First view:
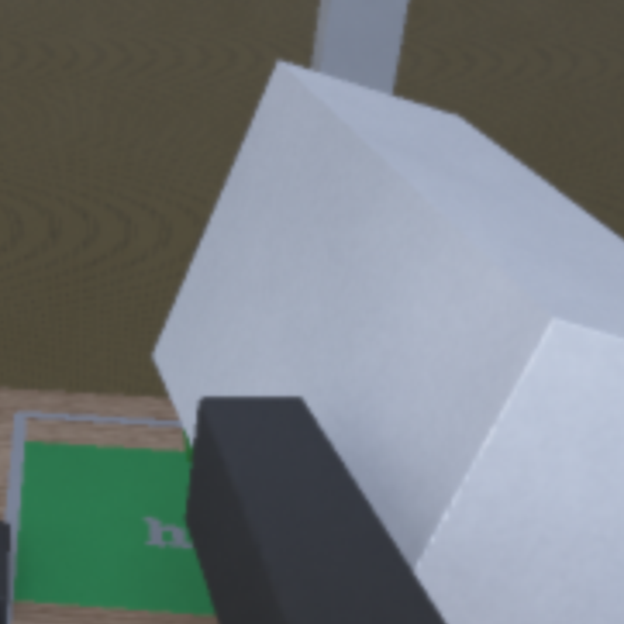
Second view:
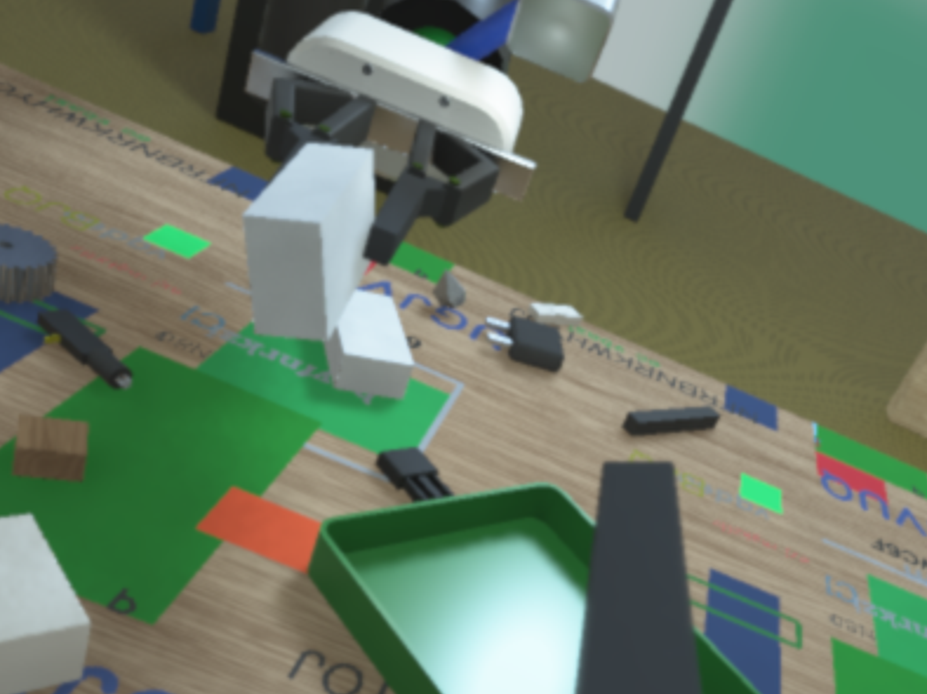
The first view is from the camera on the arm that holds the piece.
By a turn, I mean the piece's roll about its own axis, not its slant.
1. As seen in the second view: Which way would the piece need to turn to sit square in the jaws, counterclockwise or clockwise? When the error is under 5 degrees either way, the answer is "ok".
Clockwise
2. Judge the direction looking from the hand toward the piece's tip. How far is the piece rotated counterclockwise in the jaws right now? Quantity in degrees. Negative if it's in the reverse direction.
-17
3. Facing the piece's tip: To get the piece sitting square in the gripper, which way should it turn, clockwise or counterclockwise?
Clockwise
